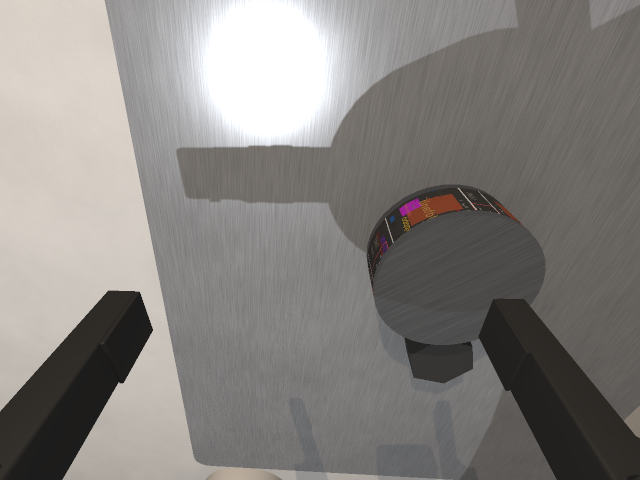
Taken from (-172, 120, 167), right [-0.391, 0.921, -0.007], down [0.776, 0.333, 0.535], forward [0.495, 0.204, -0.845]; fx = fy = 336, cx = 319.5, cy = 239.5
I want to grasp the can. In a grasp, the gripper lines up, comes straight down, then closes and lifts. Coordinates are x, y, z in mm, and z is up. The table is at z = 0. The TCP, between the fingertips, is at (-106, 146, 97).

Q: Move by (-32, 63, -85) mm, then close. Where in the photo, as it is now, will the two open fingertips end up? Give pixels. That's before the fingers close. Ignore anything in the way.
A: (362, 181) and (559, 186)

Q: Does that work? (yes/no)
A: no

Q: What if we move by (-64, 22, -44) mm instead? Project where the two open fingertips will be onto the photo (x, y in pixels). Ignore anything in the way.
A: (305, 96) and (611, 103)

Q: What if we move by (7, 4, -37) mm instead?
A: (195, 258) and (442, 264)

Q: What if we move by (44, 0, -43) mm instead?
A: (175, 309) and (386, 313)
